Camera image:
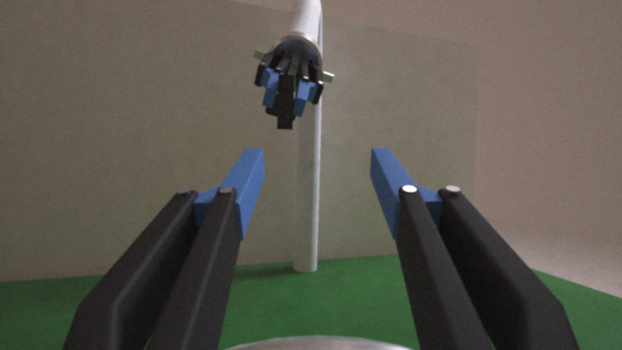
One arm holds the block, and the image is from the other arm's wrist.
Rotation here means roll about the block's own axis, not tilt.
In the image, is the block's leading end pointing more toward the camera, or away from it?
toward

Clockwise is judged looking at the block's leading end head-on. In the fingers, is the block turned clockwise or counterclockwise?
counterclockwise

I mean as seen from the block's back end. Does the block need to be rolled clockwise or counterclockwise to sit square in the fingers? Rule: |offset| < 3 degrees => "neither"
counterclockwise

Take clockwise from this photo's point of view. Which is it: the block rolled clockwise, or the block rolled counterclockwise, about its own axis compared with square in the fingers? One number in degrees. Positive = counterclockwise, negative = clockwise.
14
